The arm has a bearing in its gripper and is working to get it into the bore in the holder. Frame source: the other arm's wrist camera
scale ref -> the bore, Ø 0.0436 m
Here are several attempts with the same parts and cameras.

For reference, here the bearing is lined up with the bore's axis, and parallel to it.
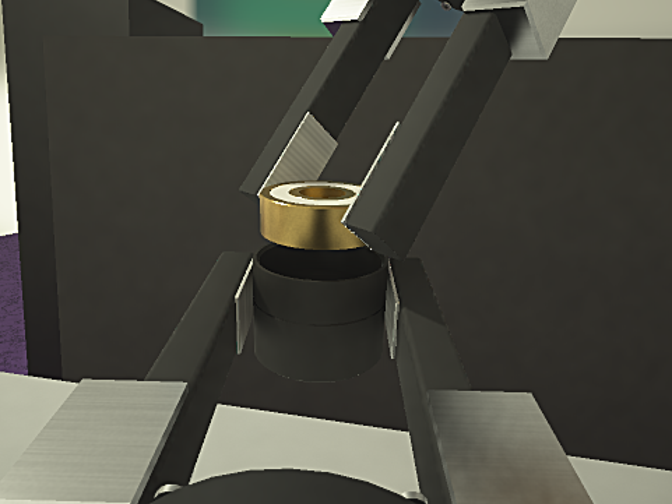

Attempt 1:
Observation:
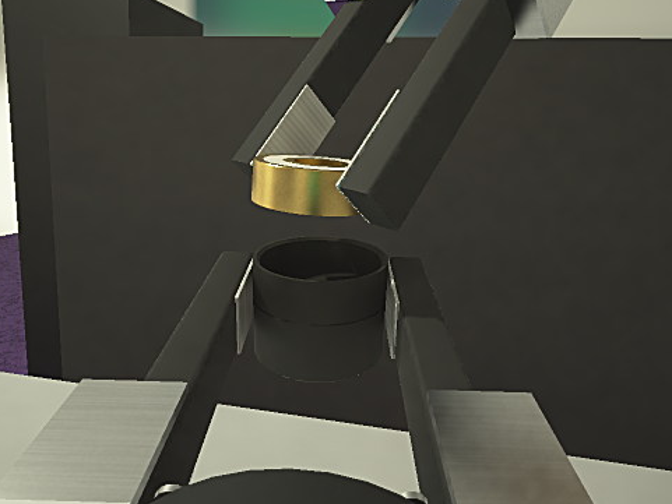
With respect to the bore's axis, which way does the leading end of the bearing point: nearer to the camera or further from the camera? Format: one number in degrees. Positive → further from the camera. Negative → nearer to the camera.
-2

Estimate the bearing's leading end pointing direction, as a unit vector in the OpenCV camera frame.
[-0.08, 0.97, 0.24]

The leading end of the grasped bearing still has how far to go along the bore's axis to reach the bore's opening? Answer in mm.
20.4 mm
